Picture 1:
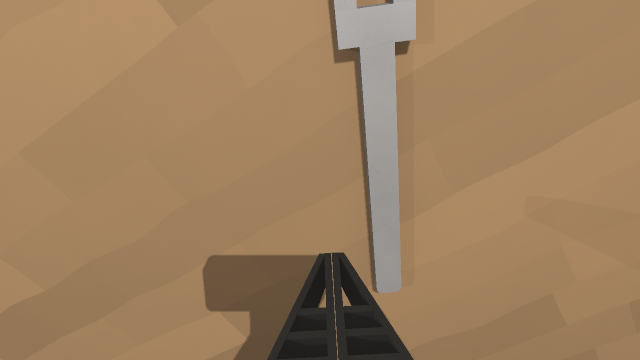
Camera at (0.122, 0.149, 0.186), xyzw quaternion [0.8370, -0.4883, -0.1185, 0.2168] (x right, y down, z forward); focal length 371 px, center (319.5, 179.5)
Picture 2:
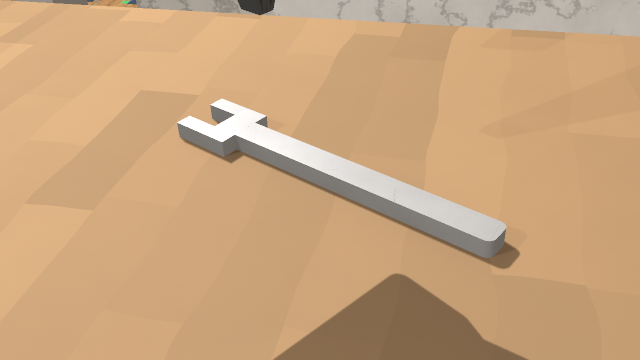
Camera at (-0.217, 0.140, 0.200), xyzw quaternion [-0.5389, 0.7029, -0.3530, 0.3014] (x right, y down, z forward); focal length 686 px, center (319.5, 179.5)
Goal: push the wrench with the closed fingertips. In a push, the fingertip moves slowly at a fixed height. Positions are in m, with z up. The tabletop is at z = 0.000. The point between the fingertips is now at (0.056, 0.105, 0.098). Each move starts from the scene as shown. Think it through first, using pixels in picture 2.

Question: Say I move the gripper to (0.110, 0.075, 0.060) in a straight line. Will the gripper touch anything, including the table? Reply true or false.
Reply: Path of the gripper's tip: (257, 9) to (303, 36)
Height above the table: 0.098 m to 0.060 m
Nothing is in the way.
Answer: false

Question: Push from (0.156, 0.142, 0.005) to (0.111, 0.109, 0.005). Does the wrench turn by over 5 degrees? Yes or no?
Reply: Center of mass: (315, 164)
Path: (183, 109) to (250, 137)
The line of the push goes through the center of mass.
That leaves almost no lever to turn it.
Answer: No

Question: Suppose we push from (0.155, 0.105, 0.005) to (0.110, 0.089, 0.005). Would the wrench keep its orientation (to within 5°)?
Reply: Center of mass: (315, 164)
Path: (244, 100) to (285, 132)
Looking along the push, its line passes 0.005 m left of the center of mass.
The fingertip meets that side 73° from head-on, so it slides along it, and the force ends up near the center of mass.
Answer: Yes.

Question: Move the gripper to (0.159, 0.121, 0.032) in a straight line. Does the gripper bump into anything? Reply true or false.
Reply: Path of the gripper's tip: (257, 9) to (211, 59)
Height above the table: 0.098 m to 0.032 m
Nothing is in the way.
Answer: false

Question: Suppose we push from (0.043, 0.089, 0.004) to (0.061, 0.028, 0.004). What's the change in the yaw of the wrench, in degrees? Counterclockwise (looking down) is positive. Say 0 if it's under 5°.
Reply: Center of mass: (315, 164)
Path: (312, 201) to (420, 160)
Looking along the push, its line passes 0.026 m right of the center of mass.
Pushing on the right turns it counterclockwise.
Answer: 27
